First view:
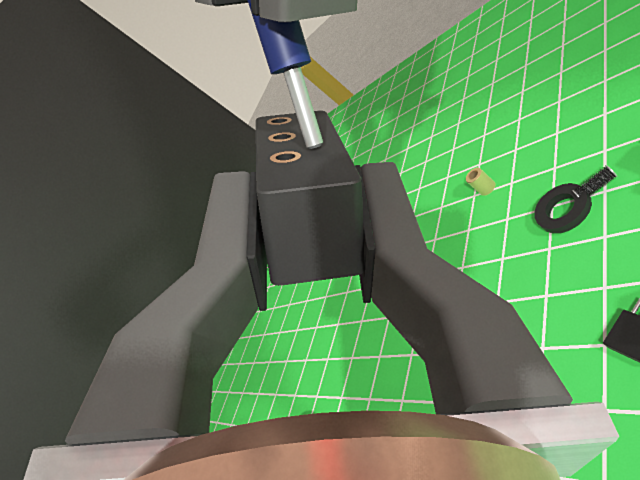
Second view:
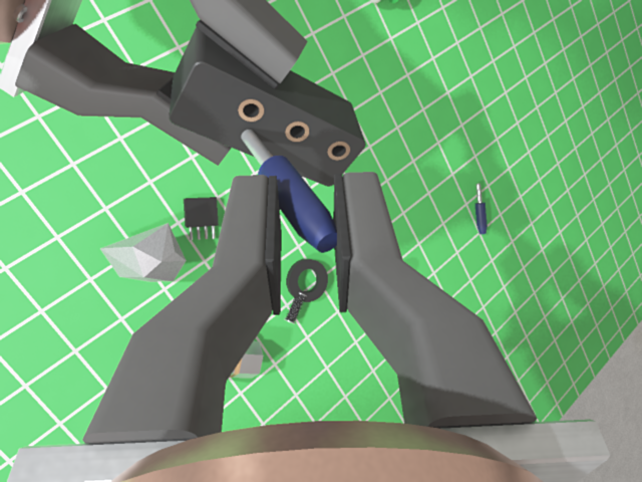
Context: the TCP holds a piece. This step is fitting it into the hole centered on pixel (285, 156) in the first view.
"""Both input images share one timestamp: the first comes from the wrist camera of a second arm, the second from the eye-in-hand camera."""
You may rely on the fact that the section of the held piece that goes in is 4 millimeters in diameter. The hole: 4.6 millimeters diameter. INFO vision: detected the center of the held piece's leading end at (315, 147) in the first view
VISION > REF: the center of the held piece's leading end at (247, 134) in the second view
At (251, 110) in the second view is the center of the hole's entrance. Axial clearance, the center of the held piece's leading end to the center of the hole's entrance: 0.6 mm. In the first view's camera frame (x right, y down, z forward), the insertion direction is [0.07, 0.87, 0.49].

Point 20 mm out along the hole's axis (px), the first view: (274, 63)
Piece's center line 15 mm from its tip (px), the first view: (295, 81)
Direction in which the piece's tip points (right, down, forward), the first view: [0.29, 0.93, 0.22]
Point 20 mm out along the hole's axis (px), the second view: (255, 156)
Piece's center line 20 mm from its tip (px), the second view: (277, 174)
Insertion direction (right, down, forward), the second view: [-0.16, -0.73, 0.66]
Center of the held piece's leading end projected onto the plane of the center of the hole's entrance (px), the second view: (246, 133)
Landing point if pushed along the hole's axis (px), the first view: (315, 150)
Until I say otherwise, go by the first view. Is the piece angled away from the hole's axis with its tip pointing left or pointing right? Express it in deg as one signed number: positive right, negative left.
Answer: +12
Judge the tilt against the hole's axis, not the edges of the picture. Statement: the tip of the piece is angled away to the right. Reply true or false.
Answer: true
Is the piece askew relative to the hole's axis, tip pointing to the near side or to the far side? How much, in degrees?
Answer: 17° to the near side
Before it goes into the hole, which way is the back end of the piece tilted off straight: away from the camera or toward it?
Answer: The back end is tilted 17° away from the camera.
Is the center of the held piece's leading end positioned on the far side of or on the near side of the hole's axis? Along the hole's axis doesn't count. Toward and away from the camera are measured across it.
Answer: Far side
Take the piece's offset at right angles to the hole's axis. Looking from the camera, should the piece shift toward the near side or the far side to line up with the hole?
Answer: Near side
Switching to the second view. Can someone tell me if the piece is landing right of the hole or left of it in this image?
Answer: It's landing left of it.
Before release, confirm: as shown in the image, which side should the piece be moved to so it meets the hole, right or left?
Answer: Right
